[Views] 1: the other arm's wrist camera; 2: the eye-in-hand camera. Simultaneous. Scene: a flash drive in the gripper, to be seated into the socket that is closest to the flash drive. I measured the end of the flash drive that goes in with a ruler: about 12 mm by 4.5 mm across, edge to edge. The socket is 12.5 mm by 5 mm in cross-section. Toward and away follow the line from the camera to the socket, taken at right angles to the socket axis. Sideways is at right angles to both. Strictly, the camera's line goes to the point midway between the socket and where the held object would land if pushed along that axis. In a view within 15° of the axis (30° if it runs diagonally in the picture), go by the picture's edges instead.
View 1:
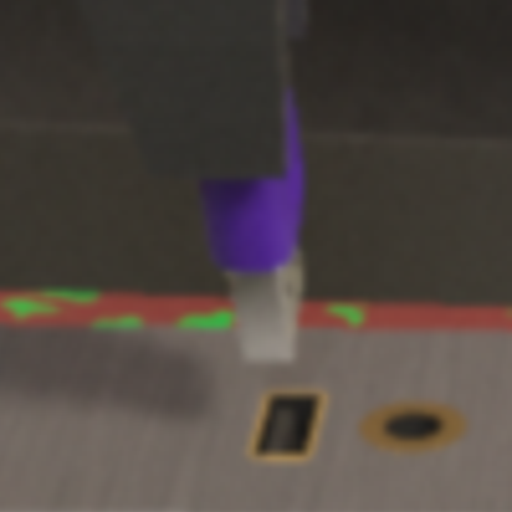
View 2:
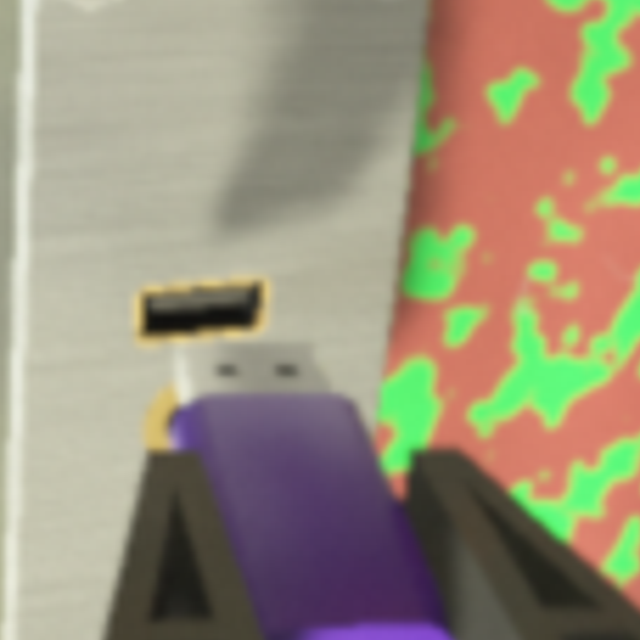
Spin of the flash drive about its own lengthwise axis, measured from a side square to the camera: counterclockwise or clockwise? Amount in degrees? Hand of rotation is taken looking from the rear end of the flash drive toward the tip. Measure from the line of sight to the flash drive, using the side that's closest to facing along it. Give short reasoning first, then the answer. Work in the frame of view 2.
Across its tip, its midline runs from x=176, y=365 to x=310, y=363
Square to the camera, that would run from x=180, y=386 to x=307, y=342
So it's rolled about 21° clockwise
Answer: clockwise, 21 deg
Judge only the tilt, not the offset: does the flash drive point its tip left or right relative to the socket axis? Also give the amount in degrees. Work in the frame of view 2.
right, 11 deg
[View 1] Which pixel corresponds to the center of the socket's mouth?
x=288, y=425
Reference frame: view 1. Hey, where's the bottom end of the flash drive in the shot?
x=273, y=319
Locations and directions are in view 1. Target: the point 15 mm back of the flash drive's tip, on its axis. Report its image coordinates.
x=253, y=194
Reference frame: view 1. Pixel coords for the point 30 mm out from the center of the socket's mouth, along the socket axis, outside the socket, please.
x=257, y=135
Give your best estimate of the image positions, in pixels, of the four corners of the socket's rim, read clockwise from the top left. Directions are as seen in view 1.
x=269, y=394, x=322, y=394, x=306, y=457, x=252, y=456
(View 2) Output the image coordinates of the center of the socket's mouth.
x=201, y=310
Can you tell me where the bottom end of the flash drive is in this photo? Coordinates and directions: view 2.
x=243, y=364
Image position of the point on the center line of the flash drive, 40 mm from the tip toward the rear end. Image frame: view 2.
x=332, y=621
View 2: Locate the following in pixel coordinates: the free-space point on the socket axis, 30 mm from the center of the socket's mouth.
x=341, y=463
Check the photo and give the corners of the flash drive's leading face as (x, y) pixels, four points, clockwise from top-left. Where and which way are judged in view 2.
x=178, y=342, x=312, y=340, x=308, y=385, x=175, y=387
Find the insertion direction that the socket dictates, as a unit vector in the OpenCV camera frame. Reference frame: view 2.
[-0.29, -0.52, 0.80]
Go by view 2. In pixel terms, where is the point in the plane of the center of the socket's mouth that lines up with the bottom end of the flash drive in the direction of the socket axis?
x=194, y=309
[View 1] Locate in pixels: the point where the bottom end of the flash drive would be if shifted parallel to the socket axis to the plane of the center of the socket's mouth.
x=285, y=429
